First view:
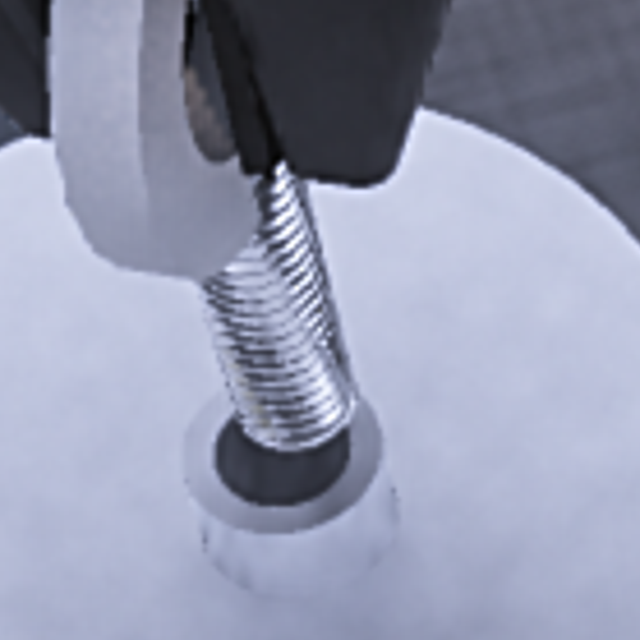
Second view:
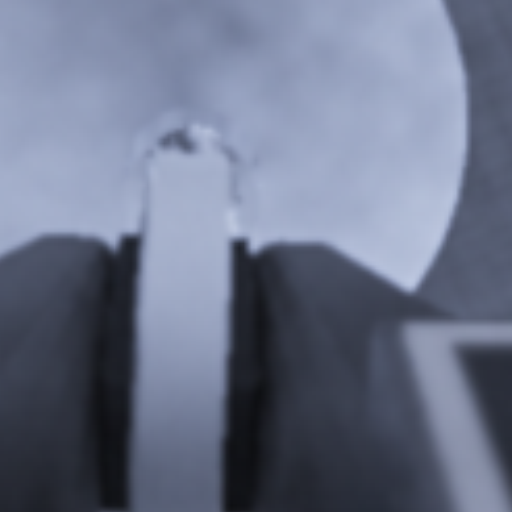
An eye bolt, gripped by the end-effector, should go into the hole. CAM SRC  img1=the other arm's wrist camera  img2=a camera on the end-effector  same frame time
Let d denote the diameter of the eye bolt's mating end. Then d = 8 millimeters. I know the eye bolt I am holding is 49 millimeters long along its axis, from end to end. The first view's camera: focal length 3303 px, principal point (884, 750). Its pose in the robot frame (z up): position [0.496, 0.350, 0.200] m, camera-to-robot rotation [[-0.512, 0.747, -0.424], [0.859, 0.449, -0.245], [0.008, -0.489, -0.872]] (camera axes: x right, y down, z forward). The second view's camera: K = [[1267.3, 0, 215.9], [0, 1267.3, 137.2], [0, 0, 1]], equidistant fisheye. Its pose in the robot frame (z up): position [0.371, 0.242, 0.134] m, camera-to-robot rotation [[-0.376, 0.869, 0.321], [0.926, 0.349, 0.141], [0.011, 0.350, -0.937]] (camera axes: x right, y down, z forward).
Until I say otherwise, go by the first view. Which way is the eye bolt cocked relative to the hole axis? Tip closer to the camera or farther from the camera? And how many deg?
0°
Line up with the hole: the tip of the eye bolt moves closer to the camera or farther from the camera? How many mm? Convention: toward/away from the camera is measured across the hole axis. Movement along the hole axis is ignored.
Closer, 3.2 mm
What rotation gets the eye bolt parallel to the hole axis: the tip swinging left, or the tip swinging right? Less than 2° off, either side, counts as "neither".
neither
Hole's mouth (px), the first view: (282, 450)
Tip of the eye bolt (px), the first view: (295, 402)
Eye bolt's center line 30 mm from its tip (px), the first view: (209, 85)
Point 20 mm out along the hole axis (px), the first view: (229, 252)
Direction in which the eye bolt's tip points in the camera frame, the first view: [0.00, 0.49, 0.87]
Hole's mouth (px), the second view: (191, 201)
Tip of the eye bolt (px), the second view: (191, 165)
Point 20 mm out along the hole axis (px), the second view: (189, 304)
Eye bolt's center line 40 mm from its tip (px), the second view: (178, 407)
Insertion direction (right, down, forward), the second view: [-0.01, -0.35, 0.94]
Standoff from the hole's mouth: 0.2 mm
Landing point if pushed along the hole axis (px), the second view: (191, 164)
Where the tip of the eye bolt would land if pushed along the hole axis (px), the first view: (296, 404)
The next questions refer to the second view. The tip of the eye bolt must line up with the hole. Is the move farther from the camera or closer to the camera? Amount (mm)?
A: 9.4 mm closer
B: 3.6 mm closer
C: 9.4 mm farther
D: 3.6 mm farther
D
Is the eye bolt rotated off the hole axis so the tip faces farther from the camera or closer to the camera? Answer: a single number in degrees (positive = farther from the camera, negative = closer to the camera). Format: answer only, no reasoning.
0
